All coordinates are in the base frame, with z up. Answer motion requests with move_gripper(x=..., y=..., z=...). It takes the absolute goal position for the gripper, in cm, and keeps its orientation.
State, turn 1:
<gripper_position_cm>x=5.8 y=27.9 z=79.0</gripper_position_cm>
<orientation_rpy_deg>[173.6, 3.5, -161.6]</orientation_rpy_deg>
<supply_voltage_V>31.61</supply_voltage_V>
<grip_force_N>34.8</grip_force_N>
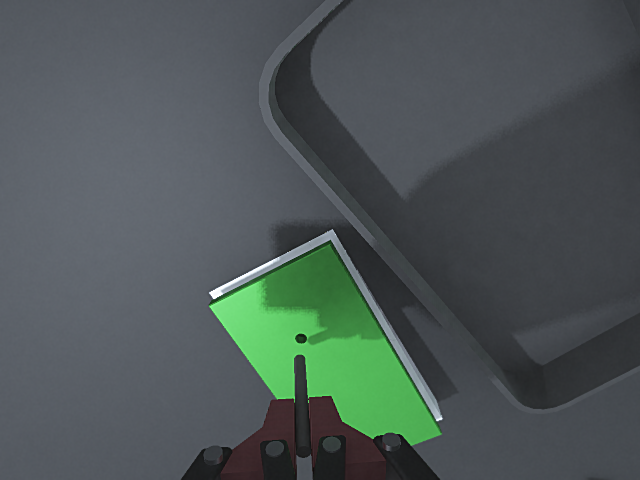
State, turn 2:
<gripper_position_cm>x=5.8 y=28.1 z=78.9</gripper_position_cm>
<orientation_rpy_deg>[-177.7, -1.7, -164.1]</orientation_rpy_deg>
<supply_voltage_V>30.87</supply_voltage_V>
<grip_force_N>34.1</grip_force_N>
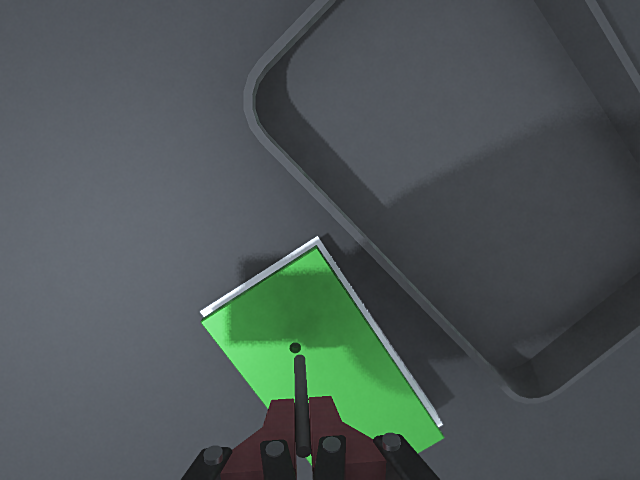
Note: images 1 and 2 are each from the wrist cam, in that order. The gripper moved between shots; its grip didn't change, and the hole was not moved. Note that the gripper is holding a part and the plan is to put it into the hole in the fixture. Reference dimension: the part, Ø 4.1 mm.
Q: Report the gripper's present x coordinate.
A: 5.8
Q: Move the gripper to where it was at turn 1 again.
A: move_gripper(x=5.8, y=27.9, z=79.0)
